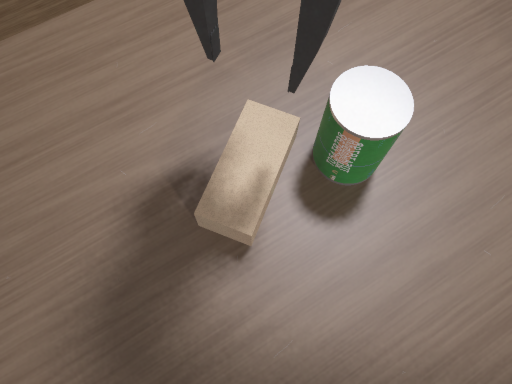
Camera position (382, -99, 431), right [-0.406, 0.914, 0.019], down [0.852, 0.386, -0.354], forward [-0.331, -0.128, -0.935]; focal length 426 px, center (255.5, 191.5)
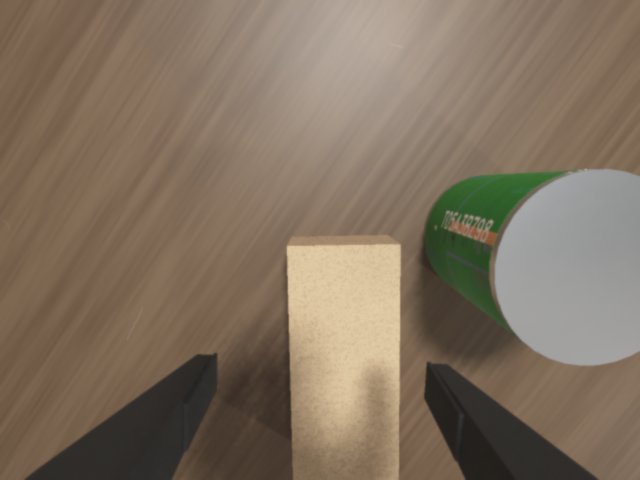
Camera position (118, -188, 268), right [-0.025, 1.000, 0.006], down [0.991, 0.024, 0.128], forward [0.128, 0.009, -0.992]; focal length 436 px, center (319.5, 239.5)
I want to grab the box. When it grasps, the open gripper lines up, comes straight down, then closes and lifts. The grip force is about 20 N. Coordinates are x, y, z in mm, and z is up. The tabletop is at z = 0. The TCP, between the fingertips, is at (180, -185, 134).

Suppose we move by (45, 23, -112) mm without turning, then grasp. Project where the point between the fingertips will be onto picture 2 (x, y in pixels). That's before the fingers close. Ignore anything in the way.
(355, 365)

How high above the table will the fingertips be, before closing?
22 mm

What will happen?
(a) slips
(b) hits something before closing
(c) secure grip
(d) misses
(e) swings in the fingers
b

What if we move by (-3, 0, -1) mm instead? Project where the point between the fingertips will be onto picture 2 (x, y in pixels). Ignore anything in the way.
(321, 365)

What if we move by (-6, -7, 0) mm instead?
(300, 358)

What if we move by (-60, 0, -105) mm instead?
(322, 185)

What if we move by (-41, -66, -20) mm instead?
(138, 238)

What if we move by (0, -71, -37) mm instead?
(144, 332)

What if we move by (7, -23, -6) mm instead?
(254, 385)

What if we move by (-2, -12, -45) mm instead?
(292, 325)
